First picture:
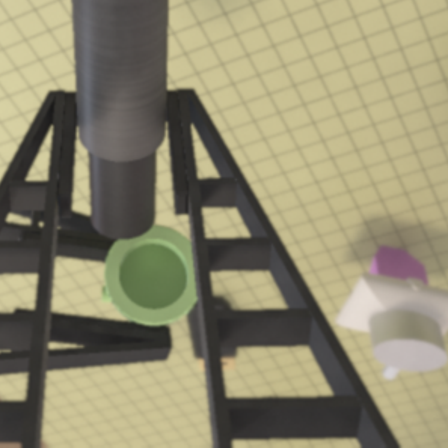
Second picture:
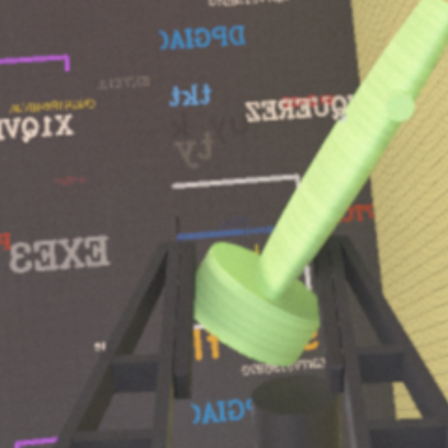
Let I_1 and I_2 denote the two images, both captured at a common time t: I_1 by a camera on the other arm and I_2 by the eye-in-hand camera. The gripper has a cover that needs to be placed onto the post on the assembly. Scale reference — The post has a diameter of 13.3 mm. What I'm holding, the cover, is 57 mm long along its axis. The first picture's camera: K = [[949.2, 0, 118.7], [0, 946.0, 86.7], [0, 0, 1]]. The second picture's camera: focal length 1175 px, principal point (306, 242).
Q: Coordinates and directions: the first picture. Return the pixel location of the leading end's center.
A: (153, 273)
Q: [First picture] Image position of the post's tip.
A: (123, 215)
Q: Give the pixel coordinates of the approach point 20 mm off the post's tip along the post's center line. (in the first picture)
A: (124, 280)
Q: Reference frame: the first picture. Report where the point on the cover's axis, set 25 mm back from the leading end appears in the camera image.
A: (151, 285)
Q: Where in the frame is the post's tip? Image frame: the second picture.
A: (295, 394)
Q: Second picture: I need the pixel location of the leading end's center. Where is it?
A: (240, 326)
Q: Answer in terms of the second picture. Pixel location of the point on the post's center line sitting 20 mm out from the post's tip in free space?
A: (287, 269)
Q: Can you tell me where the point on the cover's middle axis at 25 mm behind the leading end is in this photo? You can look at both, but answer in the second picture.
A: (326, 190)
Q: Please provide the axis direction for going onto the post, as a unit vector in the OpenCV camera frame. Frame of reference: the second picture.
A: [0.05, 0.94, 0.33]
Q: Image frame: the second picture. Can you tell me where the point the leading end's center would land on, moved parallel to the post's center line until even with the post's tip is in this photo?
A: (244, 380)
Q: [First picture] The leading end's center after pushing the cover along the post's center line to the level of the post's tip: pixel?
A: (154, 243)
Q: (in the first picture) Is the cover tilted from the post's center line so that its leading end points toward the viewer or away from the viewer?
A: Toward
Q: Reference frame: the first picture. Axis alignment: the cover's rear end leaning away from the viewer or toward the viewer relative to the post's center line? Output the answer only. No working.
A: Away
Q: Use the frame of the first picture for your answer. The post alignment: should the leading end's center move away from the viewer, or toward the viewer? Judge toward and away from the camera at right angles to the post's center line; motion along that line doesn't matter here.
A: Away
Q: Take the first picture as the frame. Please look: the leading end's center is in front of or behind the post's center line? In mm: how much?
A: 7.5 mm in front
